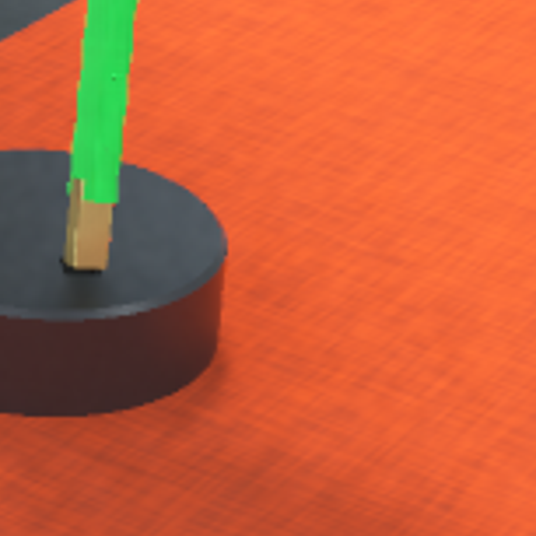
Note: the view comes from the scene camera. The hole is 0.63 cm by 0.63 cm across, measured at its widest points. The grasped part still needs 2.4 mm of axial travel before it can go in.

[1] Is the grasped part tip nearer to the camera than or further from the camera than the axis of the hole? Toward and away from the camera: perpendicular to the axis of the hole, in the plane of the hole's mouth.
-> Nearer
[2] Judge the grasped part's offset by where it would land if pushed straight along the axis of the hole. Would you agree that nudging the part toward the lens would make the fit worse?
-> Yes
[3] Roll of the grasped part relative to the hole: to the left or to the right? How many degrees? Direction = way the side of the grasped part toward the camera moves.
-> Hard to tell from this view: somewhere between 35° left and 11° right. A closer look or another angle would help.
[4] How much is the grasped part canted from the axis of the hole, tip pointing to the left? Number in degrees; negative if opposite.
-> +2
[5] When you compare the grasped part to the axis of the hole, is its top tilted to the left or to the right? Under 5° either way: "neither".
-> neither
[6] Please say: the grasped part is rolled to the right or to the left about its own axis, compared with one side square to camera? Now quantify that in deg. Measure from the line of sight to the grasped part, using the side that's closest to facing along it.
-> Hard to tell from this view: probably between 3° left and 43° right. I'd look again from closer, or from another side.
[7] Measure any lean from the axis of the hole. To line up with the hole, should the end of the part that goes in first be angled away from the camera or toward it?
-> away
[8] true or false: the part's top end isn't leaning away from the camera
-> false
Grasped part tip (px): (85, 266)
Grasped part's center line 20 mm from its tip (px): (97, 145)
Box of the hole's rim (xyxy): [58, 256, 102, 275]
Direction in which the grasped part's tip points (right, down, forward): [-0.09, 0.98, 0.15]
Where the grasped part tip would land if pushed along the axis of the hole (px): (84, 278)
